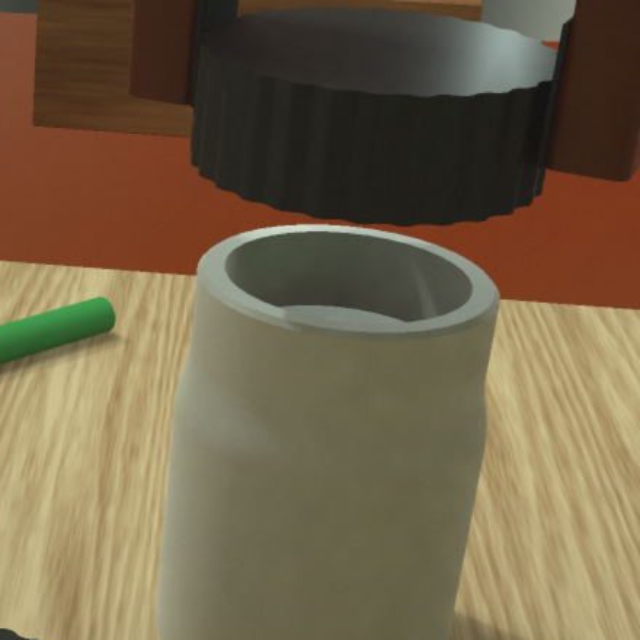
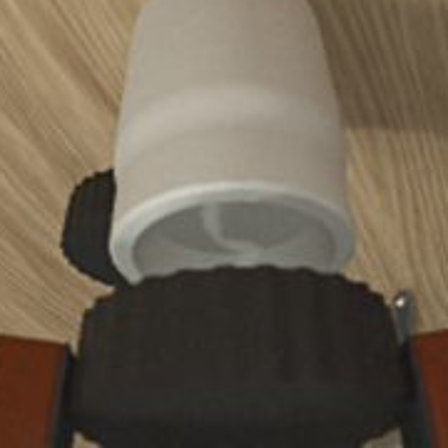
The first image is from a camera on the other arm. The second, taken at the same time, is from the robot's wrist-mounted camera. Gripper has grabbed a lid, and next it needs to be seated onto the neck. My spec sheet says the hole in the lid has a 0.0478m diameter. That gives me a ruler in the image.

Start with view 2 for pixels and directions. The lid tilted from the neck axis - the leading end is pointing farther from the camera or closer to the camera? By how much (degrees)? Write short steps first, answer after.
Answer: If it were straight, the lid would be seen about 65° from end-on
It's seen about 65° from end-on
Its rear end leans 65 - 65 = 0°
Answer: 0°
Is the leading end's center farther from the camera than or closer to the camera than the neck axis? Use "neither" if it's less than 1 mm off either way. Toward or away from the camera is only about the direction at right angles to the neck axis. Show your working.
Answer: View 2: leading end at [236, 338], neck at [234, 259]
View 1: leading end at [362, 166], neck at [346, 274]
Let g be the gap along the axis, d the offset away from view 2's camera, and s the offset to the right in view 2
s ≈ 0.0 mm
In view 2 it looks 14.6 mm out along the axis: 0.85 g + 0.53 d = 14.6
In view 1 it looks 16.5 mm out along the axis: 0.93 g - 0.35 d - 0.09 s = 16.5
Solving: g = 17.5 mm, d = -0.6 mm
Answer: neither
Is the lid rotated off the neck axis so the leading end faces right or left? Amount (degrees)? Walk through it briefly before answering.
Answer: Leading end at [236, 338]
10 mm back along its center line: [238, 389]
If it were straight, that would be at [238, 389]
The difference has a component of 0.0 px left
At about 6.36 px/mm, that's 0.0 / 6.36 = 0.0 mm
Its rear end leans asin(0.0 / 10) = 0° that way
Answer: 0°
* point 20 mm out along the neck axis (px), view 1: [363, 151]
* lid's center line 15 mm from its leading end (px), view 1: [375, 69]
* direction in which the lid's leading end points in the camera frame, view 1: [-0.01, 0.90, 0.45]
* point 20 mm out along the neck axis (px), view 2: [237, 352]
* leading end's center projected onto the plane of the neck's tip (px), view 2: [234, 258]
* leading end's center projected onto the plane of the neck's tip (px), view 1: [347, 273]
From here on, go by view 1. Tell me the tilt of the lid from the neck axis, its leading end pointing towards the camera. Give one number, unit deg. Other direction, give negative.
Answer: 0
